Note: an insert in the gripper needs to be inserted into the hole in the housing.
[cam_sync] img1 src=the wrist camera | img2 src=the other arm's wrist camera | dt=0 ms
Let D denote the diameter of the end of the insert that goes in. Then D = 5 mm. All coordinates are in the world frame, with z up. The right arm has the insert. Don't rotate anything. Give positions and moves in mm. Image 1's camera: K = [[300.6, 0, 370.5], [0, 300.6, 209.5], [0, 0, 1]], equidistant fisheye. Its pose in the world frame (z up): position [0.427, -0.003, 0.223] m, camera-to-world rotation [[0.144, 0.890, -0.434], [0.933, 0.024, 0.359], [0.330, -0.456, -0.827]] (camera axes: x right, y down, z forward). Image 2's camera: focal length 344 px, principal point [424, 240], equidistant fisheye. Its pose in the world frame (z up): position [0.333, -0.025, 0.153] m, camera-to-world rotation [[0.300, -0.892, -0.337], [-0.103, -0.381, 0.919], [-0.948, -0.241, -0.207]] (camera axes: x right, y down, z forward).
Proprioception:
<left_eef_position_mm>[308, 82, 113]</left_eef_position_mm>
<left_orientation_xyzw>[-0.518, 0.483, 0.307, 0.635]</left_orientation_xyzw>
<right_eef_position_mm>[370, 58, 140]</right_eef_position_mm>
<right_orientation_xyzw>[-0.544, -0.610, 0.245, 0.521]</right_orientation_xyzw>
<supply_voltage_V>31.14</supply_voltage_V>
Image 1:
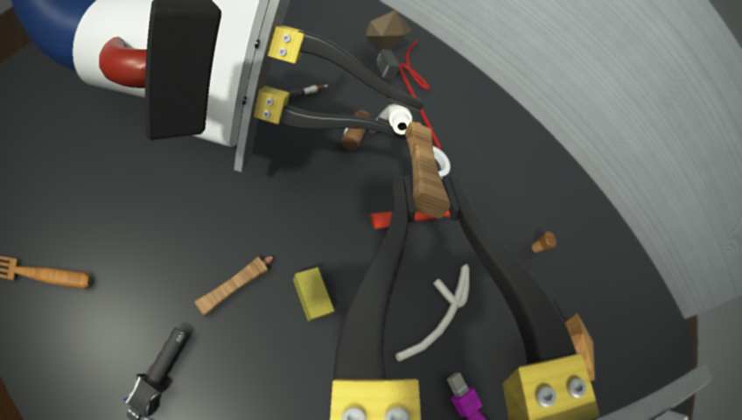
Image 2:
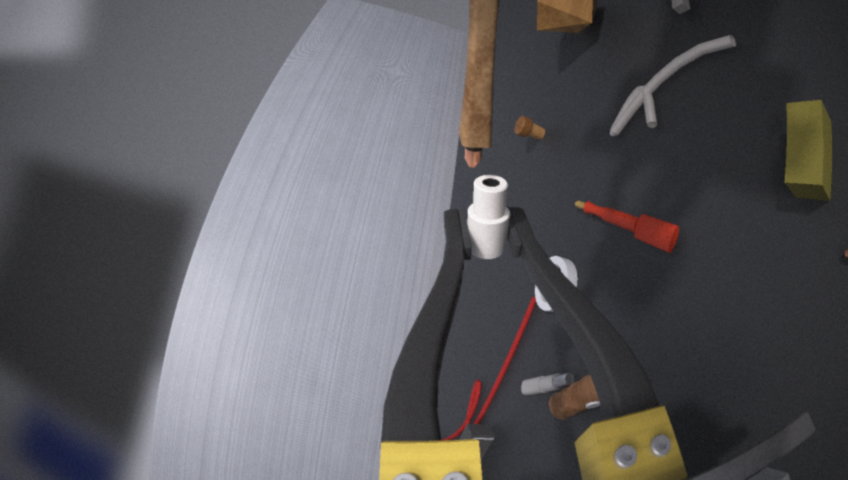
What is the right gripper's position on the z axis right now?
140
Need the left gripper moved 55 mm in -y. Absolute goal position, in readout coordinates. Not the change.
[308, 27, 113]
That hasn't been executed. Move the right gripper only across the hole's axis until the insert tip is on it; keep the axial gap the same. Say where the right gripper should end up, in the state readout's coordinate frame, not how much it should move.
[370, 52, 136]
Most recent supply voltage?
31.14 V
